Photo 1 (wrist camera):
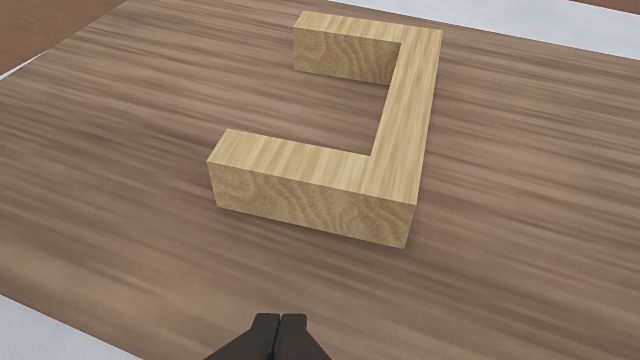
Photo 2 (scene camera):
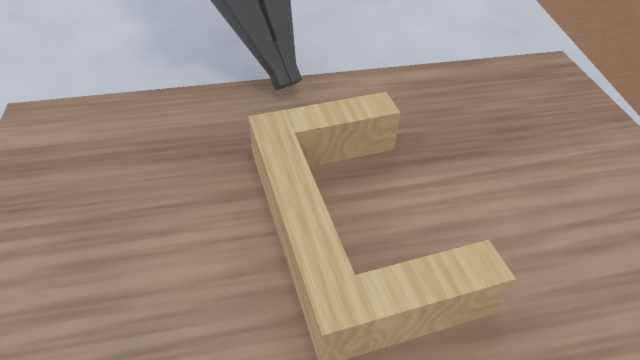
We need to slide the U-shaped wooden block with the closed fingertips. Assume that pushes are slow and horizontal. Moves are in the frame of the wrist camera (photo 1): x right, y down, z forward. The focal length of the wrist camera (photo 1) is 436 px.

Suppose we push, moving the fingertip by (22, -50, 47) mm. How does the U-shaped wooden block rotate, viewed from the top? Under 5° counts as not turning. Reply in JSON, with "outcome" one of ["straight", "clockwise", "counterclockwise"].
{"outcome": "straight"}

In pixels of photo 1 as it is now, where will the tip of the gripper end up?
(346, 168)

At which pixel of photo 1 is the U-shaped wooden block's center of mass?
(365, 111)

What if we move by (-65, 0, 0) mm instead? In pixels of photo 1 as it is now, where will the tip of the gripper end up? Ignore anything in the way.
(62, 331)
